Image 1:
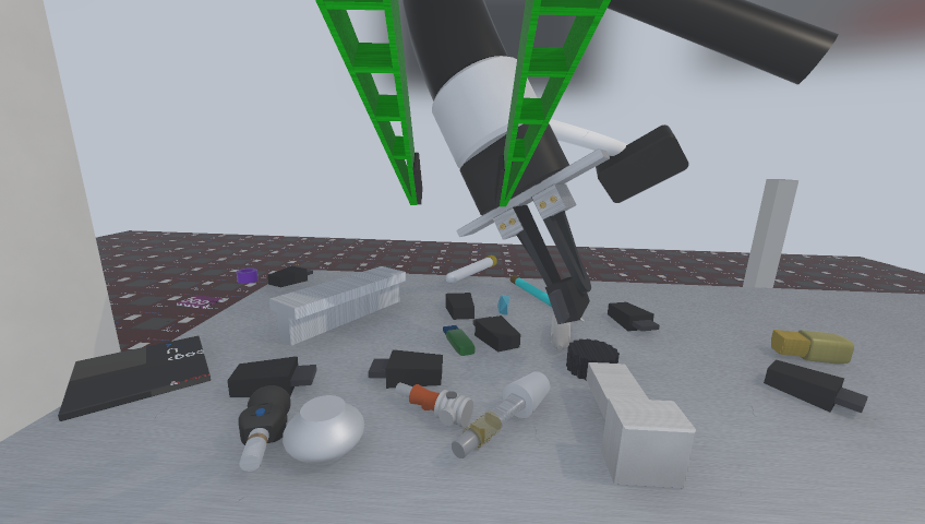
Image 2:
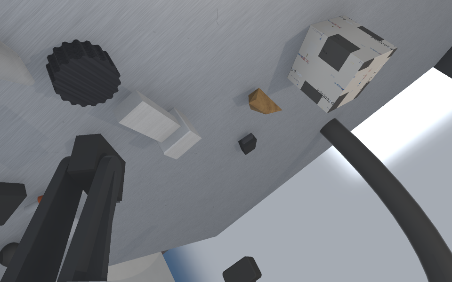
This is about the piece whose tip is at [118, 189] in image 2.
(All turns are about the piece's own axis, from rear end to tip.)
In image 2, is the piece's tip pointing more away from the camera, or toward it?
Away
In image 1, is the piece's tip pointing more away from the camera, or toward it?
Toward
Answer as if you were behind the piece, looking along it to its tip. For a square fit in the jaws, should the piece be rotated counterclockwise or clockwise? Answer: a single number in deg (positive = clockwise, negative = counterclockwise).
7.0
